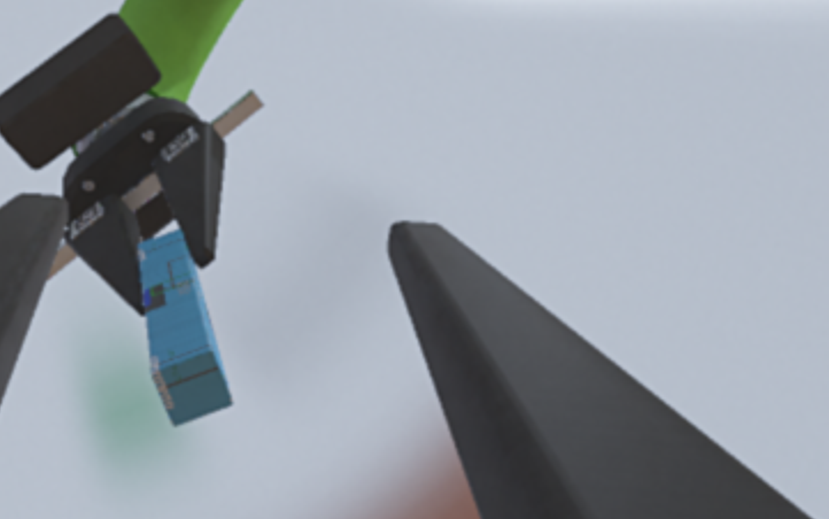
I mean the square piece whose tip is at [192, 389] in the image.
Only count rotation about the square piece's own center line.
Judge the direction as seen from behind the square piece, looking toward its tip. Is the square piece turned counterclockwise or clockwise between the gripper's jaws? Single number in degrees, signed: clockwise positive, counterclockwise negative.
-18
